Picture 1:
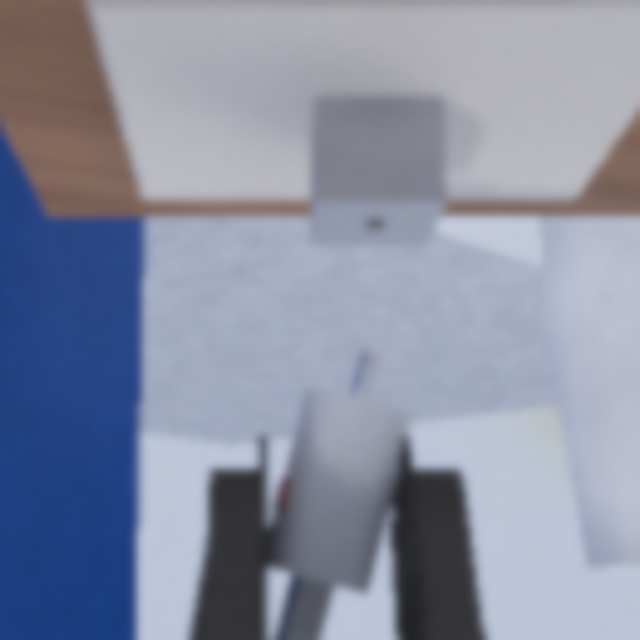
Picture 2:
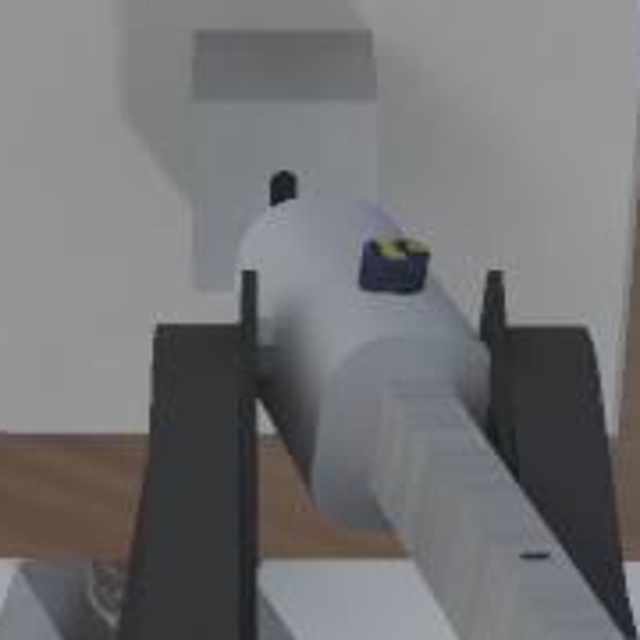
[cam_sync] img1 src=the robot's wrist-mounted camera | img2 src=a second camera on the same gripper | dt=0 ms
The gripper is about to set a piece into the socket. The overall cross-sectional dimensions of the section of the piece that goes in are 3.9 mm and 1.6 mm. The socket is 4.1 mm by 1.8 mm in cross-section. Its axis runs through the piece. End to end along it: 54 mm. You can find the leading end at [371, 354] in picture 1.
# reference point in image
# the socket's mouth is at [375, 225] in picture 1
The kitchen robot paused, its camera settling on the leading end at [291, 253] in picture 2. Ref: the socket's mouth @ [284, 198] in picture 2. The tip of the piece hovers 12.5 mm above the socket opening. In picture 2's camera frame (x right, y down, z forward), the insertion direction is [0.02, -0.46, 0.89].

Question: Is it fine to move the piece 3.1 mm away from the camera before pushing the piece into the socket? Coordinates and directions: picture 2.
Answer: No. Tilt the piece's tail end 15° left and 5° away from the camera, pivoting on its leading end. Twist it 9° counterclockwise, as seen from its tail end. Then make that move, and push it straight in.

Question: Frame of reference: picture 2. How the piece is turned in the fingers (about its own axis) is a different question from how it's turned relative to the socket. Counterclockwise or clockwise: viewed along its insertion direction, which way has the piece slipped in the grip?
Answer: It has slipped clockwise in the grip.

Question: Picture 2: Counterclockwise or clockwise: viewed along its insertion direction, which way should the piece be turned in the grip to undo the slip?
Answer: It should be turned counterclockwise in the grip.
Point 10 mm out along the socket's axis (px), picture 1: [376, 323]
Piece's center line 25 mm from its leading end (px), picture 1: [307, 599]
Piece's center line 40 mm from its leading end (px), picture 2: [521, 612]
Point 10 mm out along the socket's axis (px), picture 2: [285, 276]
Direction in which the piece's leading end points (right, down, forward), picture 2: [-0.24, -0.36, 0.90]
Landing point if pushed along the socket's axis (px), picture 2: [289, 157]
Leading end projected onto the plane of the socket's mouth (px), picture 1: [369, 233]

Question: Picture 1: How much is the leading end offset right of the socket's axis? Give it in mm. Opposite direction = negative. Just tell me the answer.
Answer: -0.6
